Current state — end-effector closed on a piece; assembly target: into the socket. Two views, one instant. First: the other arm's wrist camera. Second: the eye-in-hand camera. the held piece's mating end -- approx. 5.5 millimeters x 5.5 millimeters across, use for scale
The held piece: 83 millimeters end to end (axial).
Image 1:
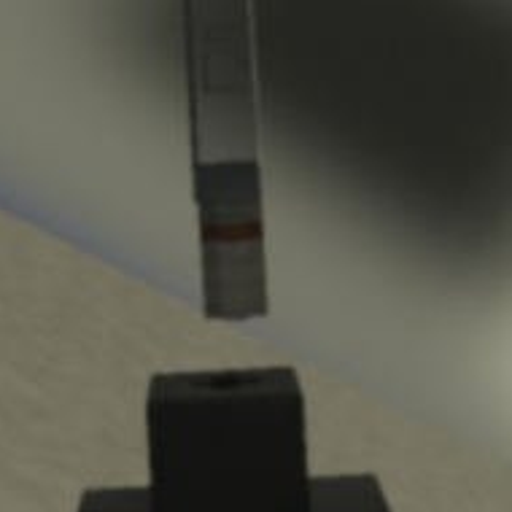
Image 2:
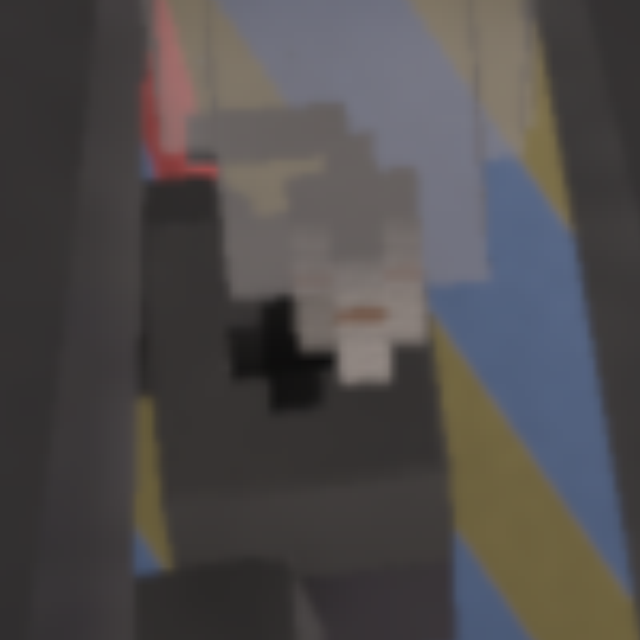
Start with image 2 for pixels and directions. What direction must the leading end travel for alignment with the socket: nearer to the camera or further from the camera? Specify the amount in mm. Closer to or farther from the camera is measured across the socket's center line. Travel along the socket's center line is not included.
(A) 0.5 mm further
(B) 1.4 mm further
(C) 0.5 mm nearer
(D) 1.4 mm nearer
B

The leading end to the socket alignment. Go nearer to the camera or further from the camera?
further
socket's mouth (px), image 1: (223, 382)
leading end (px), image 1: (236, 316)
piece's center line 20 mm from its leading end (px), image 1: (223, 87)
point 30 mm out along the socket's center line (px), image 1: (203, 30)
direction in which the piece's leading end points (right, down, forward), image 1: [0.06, 0.99, 0.10]
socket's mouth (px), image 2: (290, 344)
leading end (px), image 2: (361, 322)
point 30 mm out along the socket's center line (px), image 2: (258, 50)
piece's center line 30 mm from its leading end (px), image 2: (339, 16)
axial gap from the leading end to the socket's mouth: 5.2 mm
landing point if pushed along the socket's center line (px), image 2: (365, 367)
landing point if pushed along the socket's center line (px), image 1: (239, 374)

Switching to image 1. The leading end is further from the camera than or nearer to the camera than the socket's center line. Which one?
further

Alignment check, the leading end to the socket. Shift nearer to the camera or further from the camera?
nearer
